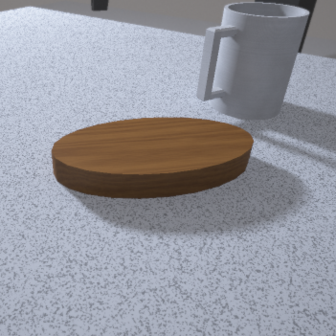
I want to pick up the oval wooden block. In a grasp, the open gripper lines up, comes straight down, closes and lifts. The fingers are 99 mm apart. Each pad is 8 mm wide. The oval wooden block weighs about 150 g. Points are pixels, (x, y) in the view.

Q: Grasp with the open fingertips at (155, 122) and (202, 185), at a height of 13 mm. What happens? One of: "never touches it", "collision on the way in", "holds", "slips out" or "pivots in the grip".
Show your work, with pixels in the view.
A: Way in: clear.
The fingers overlap it by 9 mm from their tips.
Width at the pads: 84 mm
Once gripped, the pads press on it head-on.
Weight: about 150 g
Center of mass: (153, 153), 19 mm horizontally from the middle of where it's gripped
The pads can hold that.
Answer: holds
